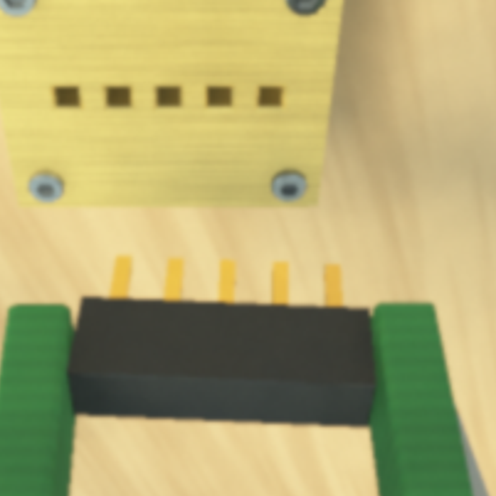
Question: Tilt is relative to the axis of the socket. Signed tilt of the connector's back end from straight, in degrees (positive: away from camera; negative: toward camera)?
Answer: -4°
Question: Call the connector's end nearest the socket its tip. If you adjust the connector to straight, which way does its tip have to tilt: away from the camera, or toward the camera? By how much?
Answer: Toward the camera, 4 degrees
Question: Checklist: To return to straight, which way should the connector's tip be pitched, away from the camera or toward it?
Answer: The tip should be pitched 4° toward the camera.
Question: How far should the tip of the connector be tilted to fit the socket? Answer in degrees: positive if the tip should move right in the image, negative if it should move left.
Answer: -4°
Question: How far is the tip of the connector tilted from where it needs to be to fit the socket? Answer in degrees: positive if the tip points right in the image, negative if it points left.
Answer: +4°
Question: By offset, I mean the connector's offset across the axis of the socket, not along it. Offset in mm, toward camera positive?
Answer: -13.6 mm
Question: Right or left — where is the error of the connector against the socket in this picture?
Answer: Right
